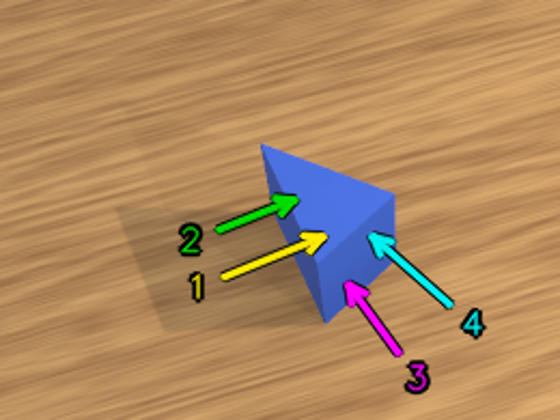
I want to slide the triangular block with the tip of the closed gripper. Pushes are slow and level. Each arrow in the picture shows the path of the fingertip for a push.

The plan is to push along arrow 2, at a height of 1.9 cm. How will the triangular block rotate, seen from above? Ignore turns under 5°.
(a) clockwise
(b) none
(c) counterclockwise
a

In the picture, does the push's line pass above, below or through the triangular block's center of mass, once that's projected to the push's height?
Above it

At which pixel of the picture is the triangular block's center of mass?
[327, 233]

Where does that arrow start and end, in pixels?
From [218, 229] to [294, 199]
